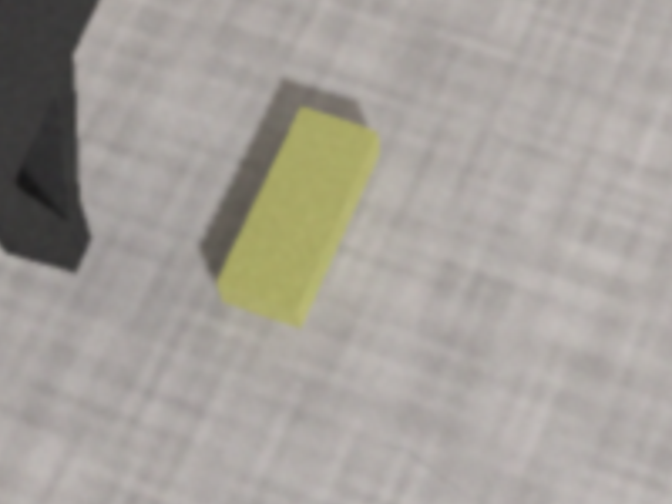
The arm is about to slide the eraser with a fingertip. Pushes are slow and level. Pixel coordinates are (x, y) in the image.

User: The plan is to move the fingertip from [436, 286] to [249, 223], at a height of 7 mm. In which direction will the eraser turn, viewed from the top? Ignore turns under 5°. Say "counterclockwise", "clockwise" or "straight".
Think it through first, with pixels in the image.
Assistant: In the image, it goes mostly left.
The center of mass is at [301, 215].
The push's line passes below the center of mass.
Pushing left, below the center of mass, turns it clockwise.
Answer: clockwise
